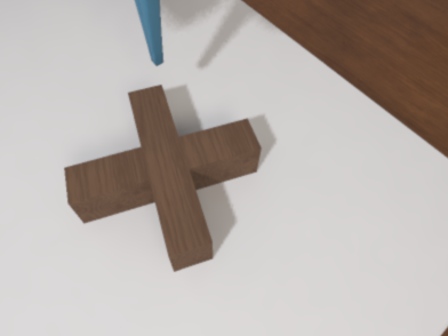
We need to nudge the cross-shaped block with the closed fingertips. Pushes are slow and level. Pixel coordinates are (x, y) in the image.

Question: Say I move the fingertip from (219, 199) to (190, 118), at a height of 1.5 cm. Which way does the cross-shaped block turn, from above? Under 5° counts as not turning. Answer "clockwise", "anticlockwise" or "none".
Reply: anticlockwise
